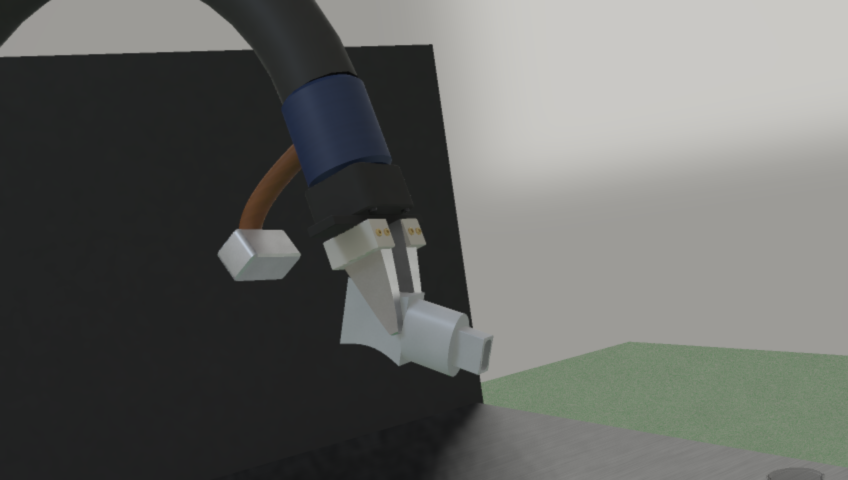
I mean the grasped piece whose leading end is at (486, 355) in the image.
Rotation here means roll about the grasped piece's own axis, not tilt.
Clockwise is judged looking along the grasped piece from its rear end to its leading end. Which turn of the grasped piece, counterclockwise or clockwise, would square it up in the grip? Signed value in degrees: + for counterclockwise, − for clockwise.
5.2
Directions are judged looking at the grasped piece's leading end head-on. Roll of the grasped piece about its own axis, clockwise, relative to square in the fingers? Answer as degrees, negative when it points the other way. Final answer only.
-5.2
